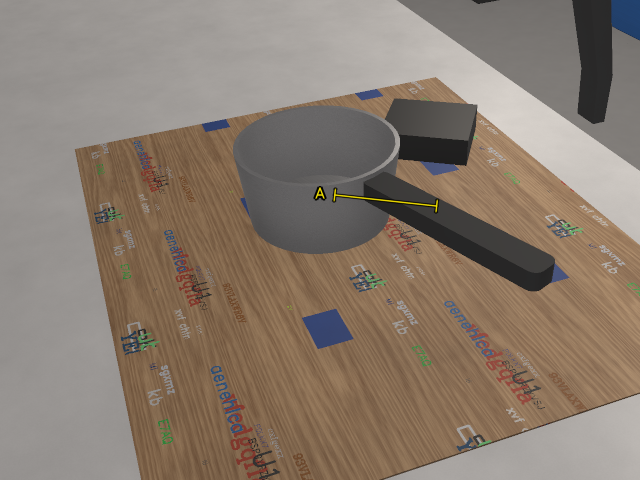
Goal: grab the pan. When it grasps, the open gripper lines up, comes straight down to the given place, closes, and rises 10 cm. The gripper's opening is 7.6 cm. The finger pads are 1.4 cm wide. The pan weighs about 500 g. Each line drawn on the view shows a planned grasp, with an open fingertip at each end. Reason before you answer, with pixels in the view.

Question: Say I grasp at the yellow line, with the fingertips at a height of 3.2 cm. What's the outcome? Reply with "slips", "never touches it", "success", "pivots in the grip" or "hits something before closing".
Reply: Open fingertips: (334, 194) and (436, 206)
Way in: clear.
The fingers overlap it by 3.1 cm from their tips.
Width at the pads: 1.2 cm
Once gripped, the pads press on it about 15° from head-on.
Weight: about 500 g
Center of mass: (327, 190), 4.9 cm horizontally from the middle of where it's gripped
That's more twist than the pads can resist.
Answer: pivots in the grip
